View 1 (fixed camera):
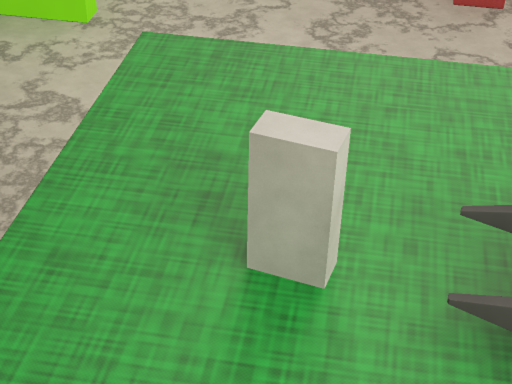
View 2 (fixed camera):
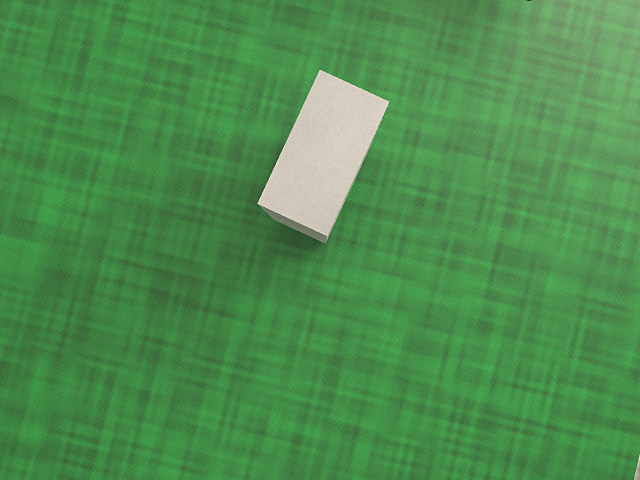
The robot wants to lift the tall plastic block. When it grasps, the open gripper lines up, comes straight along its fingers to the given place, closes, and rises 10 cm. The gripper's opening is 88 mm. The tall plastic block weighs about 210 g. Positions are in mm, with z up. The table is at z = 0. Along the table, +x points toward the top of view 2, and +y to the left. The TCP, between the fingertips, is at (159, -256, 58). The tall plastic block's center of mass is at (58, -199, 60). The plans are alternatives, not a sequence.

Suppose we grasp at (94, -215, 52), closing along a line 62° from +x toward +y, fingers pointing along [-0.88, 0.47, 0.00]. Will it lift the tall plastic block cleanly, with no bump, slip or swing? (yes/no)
no

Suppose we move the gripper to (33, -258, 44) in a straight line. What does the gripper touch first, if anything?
The tall plastic block

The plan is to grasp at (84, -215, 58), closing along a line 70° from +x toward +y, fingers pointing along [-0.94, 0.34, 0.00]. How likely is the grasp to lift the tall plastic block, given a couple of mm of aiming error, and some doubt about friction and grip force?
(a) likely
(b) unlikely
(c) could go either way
c

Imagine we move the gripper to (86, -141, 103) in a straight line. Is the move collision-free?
No
